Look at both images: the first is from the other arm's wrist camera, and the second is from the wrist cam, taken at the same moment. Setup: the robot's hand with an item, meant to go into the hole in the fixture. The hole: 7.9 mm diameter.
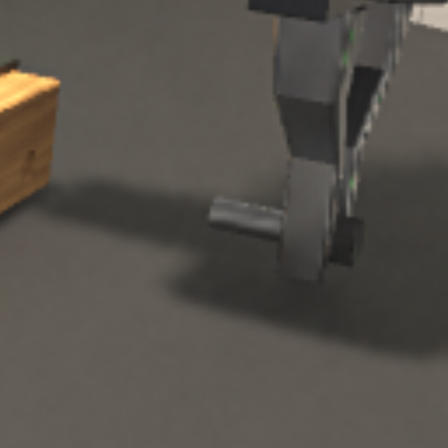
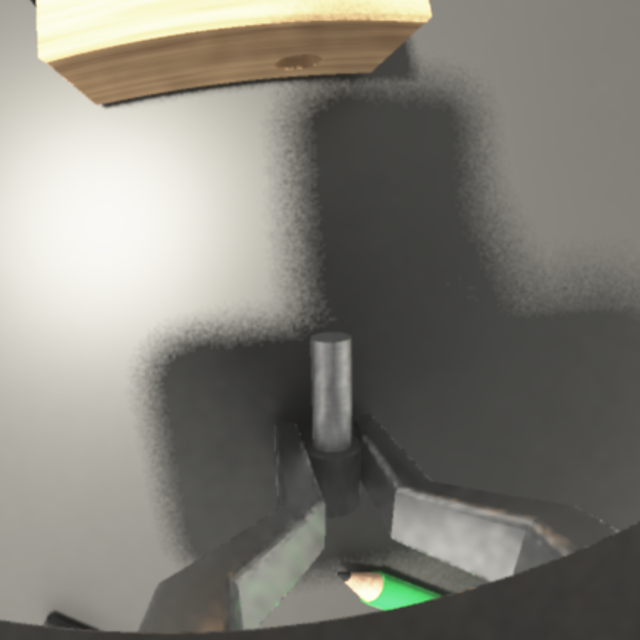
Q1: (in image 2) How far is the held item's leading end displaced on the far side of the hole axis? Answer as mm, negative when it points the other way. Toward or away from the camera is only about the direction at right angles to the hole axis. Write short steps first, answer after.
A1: Image 2: tip at (330,337), hole at (298,62)
Image 1: tip at (214,212), hole at (29,165)
Let g be the gap along the axis, d the offset away from image 2's camera, and s the offset to the right in image 2
s ≈ -0.3 mm
In image 2 it looks 46.6 mm out along the axis: 0.95 g + 0.31 d = 46.6
In image 1 it looks 1.7 mm across the axis (down is positive): 0.87 d - 0.48 s = 1.7
Solving: g = 48.5 mm, d = 1.8 mm
=> +1.8

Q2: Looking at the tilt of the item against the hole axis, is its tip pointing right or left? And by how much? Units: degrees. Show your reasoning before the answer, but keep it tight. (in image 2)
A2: Tip at (330,337)
30 mm back along its center line: (332,480)
If it were straight, that would be at (341,477)
The difference has a component of 9.2 px left
At about 4.92 px/mm, that's 9.2 / 4.92 = 1.9 mm
Its tail end leans asin(1.9 / 30) = 4° that way, so its tip points right
=> Right, 4 degrees

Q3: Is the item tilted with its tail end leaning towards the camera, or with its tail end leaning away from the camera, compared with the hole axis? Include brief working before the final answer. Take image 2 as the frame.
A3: Tip at (330,337)
30 mm back along its center line: (332,480)
If it were straight, that would be at (341,477)
The difference has a component of 3.0 px towards the camera
At about 2.73 px/mm, that's 3.0 / 2.73 = 1.1 mm
Its tail end leans asin(1.1 / 30) = 2° that way, so its tip points away from the camera
=> Towards

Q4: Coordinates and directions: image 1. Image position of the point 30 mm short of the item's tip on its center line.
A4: (334,238)

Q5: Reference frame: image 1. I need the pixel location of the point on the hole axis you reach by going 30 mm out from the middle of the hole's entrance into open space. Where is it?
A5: (142,189)

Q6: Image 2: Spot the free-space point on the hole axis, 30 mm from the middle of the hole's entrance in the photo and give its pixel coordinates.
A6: (322,234)

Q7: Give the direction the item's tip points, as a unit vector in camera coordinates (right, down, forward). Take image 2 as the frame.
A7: [-0.07, -0.98, -0.20]

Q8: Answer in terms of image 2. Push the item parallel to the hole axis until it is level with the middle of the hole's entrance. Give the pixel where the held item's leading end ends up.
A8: (296,65)

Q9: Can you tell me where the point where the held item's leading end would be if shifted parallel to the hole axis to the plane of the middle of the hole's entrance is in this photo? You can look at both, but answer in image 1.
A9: (28,171)
